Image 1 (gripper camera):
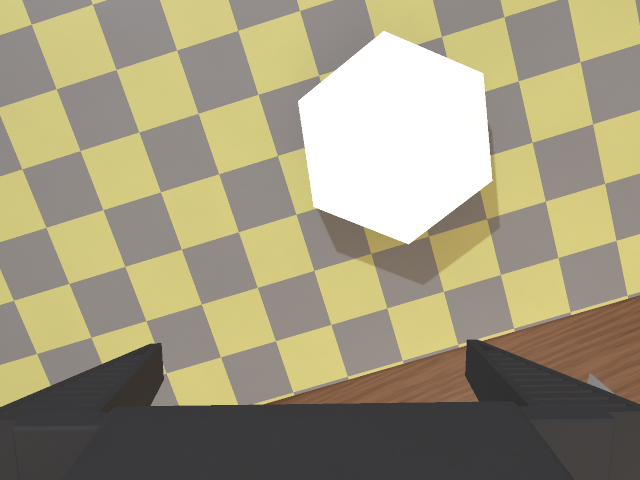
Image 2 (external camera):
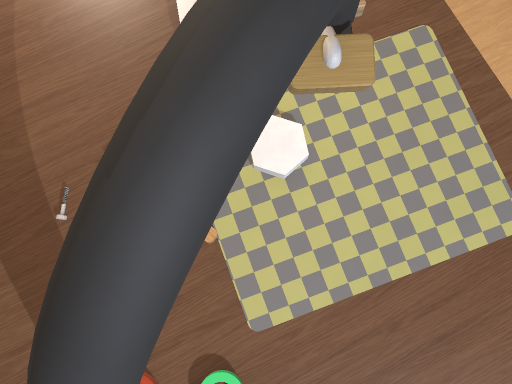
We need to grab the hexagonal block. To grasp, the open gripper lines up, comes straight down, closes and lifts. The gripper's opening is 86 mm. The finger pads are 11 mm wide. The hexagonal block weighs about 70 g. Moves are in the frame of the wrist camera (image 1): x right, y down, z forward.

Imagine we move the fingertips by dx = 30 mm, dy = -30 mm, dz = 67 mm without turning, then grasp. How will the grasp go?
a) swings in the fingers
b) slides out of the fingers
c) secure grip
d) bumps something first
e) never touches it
b

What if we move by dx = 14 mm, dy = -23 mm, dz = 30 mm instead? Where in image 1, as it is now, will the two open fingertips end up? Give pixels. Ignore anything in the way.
(230, 273) and (483, 270)

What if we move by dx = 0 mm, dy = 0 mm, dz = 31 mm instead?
(189, 340) and (441, 337)
